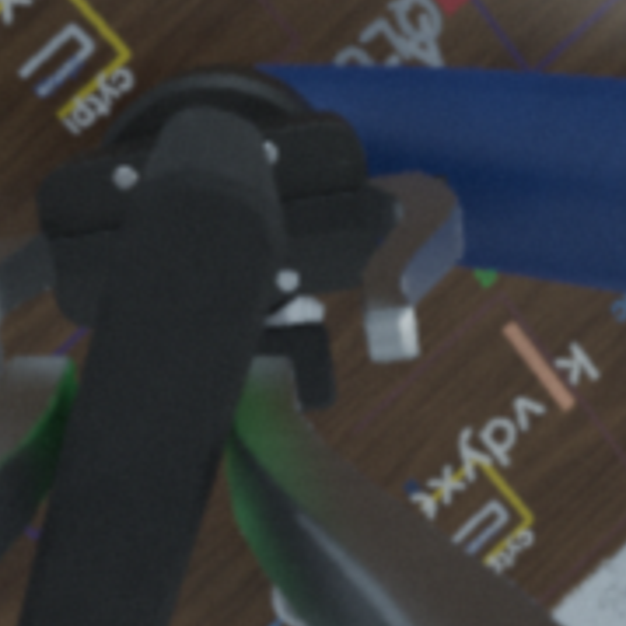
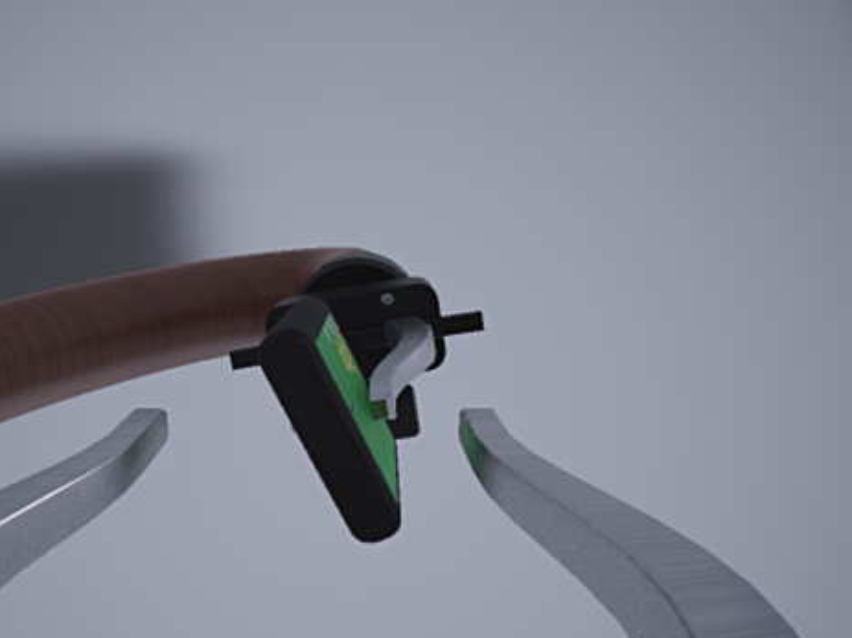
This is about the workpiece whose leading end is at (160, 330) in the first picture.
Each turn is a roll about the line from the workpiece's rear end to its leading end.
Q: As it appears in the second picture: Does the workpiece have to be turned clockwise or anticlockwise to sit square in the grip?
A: clockwise

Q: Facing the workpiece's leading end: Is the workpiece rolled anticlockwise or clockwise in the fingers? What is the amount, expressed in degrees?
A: anticlockwise, 16°

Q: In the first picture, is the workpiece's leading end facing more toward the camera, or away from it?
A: away
